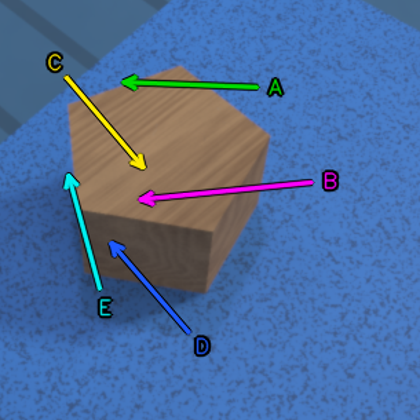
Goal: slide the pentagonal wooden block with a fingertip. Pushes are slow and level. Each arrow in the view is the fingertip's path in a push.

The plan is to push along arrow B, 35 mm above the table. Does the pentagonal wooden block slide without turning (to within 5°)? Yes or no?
No

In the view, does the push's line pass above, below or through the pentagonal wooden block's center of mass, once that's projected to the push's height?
Below it

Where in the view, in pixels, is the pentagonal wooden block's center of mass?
(160, 181)

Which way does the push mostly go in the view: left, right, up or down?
left
